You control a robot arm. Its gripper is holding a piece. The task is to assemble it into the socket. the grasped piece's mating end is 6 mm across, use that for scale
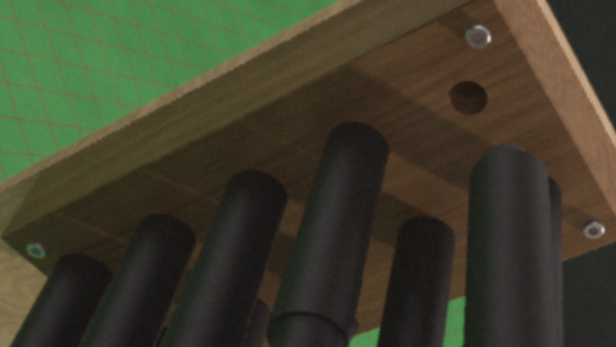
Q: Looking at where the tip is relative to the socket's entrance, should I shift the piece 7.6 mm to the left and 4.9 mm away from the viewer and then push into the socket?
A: Not yet. Tilt the piece's tail end 2.5° to the left, pivoting on its tip. Then make that move, and push it straight in.
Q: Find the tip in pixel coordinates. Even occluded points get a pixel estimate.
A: [508, 158]
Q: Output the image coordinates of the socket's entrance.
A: [468, 98]
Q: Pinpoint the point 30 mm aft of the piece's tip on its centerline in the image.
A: [509, 295]
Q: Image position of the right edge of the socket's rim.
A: [487, 100]
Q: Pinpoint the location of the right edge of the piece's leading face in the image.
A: [528, 160]
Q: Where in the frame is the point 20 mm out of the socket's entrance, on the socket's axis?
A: [459, 167]
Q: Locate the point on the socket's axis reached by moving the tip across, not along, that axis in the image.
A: [457, 179]
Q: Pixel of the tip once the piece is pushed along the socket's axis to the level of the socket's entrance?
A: [514, 77]
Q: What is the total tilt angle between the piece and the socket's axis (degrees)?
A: 2.5°
